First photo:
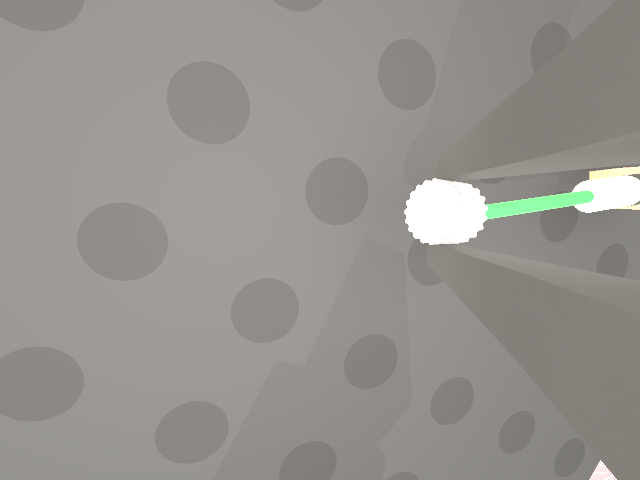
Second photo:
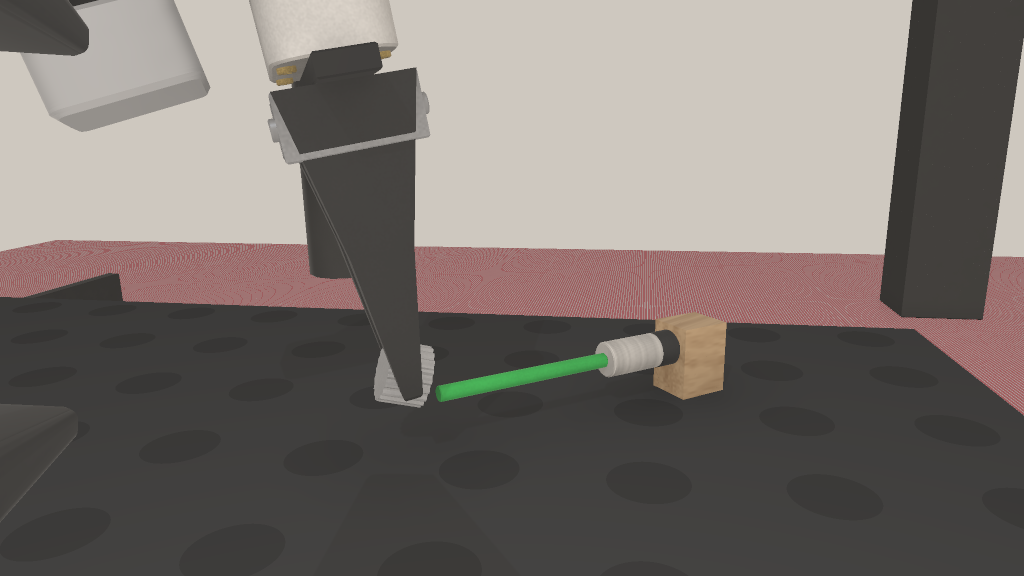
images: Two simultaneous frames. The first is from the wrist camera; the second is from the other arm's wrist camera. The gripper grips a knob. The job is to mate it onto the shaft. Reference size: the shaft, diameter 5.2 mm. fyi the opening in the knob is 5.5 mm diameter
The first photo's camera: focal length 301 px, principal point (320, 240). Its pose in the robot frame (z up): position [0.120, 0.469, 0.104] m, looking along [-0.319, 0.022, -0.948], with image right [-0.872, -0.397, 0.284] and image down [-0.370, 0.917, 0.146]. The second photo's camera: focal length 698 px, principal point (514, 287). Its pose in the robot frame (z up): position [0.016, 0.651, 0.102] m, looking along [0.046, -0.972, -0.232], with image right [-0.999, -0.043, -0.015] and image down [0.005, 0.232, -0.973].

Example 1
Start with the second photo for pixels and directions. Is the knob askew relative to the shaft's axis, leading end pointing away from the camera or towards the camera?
towards
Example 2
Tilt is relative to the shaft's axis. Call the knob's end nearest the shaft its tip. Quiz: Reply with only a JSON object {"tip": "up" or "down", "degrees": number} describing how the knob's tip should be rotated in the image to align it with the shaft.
{"tip": "up", "degrees": 20}
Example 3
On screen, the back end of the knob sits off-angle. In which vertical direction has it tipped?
Up
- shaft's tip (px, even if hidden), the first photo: (453, 217)
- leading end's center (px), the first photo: (457, 213)
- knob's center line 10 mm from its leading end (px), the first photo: (438, 212)
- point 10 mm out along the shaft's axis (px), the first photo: (428, 220)
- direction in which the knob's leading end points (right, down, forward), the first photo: [0.83, -0.02, 0.56]
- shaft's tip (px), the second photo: (438, 394)
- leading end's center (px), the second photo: (424, 376)
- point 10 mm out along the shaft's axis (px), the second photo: (408, 400)
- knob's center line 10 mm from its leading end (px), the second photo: (393, 371)
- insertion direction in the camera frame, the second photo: [0.88, -0.12, 0.45]
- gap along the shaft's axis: 3.4 mm
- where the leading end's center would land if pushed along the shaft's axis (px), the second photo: (435, 374)
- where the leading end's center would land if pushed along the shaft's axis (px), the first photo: (466, 211)
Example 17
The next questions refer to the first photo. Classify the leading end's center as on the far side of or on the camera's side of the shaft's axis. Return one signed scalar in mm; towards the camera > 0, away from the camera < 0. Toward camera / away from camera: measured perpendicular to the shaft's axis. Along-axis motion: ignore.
6.1
